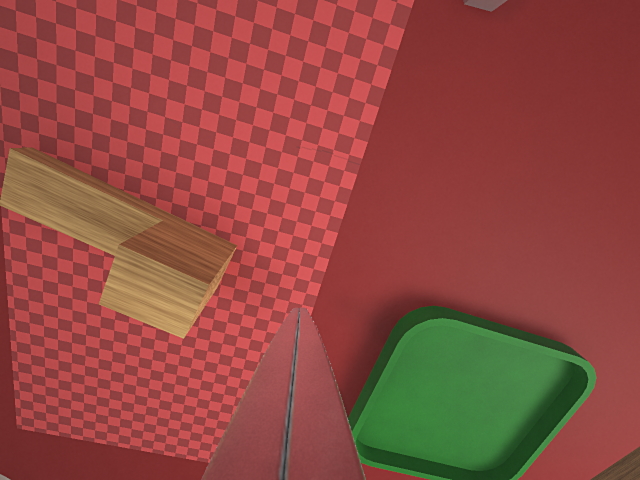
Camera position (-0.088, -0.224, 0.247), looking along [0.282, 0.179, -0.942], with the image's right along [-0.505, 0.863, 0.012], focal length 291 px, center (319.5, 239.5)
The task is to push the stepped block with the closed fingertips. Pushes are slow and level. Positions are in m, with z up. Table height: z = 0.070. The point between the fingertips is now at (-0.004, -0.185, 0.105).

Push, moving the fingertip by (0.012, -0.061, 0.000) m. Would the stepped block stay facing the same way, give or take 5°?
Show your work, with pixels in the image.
The push goes from (300, 311) to (189, 279).
In the image, it goes mostly left.
The center of mass is at (148, 250). Projected to the push's height, it's at (132, 261).
The push's line passes through the center of mass.
Pushing left, through the center of mass, slides it with almost no turn.
Answer: Yes
